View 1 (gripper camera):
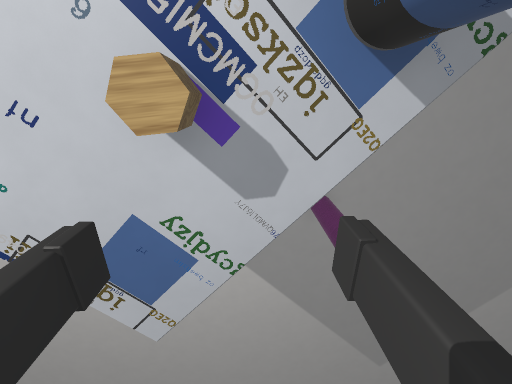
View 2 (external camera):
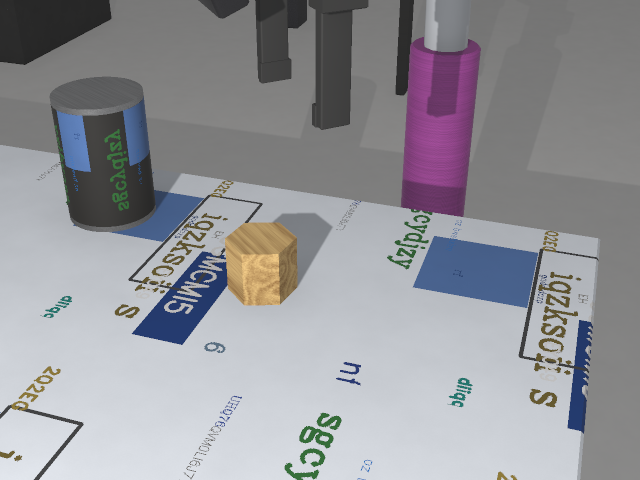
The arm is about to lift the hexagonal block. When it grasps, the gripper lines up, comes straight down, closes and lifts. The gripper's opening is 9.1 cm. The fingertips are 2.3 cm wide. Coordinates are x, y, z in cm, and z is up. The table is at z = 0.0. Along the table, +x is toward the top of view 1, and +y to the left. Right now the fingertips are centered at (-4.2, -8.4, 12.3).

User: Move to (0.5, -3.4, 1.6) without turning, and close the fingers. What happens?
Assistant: It's held firmly, and lifts cleanly.

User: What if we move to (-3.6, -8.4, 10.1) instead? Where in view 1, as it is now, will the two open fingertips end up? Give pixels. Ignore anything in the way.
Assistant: (128, 210) and (319, 206)

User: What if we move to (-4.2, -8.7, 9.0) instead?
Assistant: (145, 212) and (317, 209)
